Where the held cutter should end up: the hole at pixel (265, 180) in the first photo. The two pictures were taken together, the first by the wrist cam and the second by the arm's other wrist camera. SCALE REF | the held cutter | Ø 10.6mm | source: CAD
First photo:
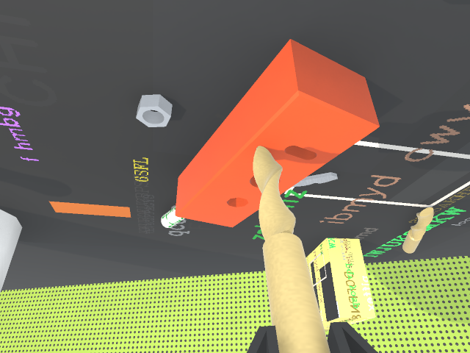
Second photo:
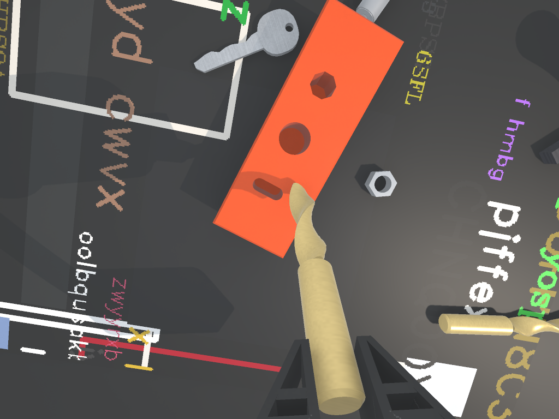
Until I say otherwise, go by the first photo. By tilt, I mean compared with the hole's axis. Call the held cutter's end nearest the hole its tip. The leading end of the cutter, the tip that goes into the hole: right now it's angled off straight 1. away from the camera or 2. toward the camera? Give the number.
1

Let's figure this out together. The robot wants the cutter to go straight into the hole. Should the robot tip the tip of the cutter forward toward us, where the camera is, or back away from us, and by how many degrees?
Forward toward us, 25 degrees.

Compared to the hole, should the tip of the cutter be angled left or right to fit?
Right.

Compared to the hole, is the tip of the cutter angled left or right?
Left.

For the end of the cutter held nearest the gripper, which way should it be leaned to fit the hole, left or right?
left

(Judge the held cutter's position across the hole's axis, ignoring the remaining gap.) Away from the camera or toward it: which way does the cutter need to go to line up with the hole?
away
